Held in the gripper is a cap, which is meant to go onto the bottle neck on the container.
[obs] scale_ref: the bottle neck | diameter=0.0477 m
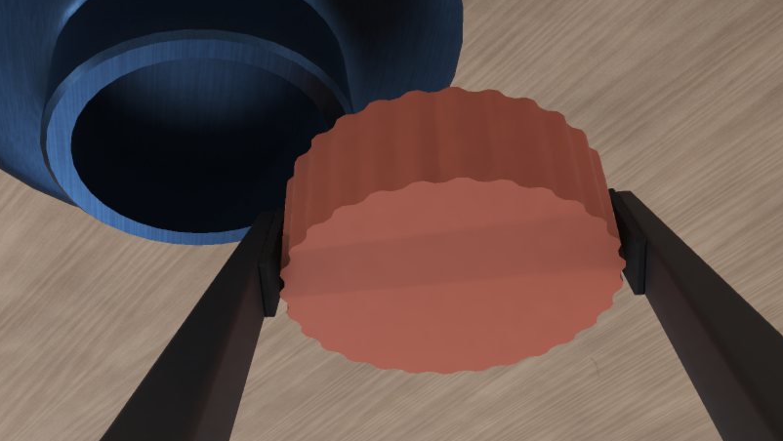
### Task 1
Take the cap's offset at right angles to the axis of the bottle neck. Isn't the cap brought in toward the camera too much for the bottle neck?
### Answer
No

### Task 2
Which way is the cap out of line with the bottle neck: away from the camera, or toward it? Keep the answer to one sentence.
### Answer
It is out of line away from the camera.

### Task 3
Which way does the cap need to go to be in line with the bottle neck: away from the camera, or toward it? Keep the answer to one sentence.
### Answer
It needs to go toward the camera.

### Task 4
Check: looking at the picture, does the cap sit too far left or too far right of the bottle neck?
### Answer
Too far right

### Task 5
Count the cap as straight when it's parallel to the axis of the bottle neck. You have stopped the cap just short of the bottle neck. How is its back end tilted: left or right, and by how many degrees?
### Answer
Left, 8°

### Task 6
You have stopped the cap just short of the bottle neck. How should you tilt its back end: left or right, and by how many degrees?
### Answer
Right, 8°

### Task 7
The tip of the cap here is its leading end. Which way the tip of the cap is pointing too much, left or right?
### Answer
It points too much to the right.
